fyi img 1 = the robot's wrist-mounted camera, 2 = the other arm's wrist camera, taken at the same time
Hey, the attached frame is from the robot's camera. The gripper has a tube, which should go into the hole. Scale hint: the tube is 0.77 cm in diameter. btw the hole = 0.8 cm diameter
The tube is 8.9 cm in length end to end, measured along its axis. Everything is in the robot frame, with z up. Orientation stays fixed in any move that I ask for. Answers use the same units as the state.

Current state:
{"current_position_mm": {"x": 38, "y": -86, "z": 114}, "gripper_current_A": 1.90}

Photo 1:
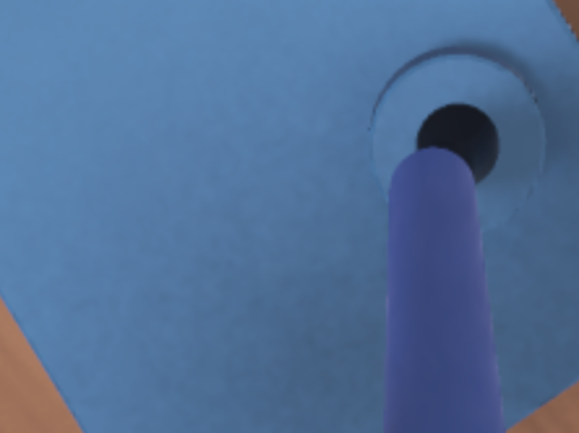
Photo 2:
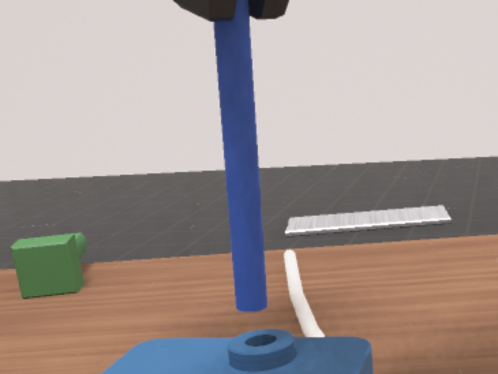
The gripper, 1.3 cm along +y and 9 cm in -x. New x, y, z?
{"x": -52, "y": -73, "z": 114}
